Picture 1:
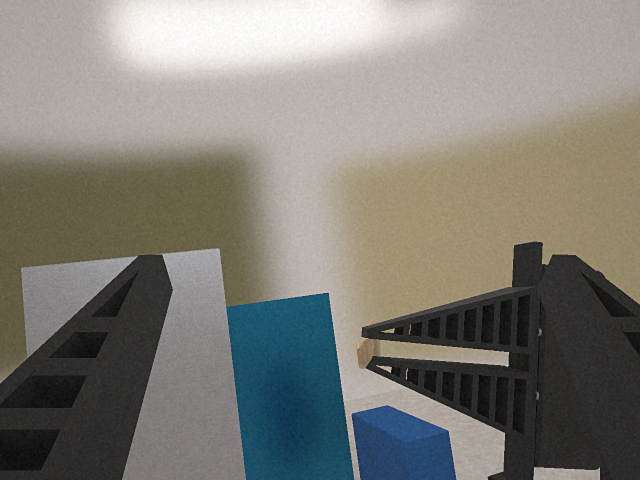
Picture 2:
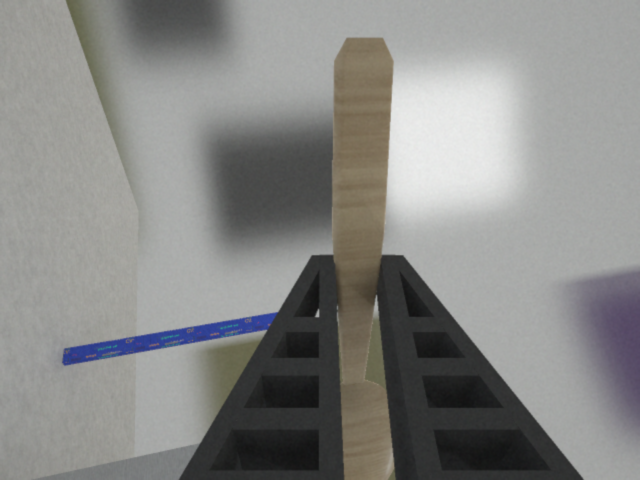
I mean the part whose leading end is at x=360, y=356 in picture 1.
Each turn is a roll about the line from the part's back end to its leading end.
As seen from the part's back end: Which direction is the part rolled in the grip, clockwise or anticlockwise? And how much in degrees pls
Clockwise, 13°

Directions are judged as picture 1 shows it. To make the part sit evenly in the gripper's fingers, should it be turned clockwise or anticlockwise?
Clockwise

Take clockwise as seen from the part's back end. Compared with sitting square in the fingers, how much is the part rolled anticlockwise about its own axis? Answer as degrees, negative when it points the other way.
-13

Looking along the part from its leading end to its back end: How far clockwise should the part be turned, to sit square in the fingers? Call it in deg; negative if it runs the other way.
13
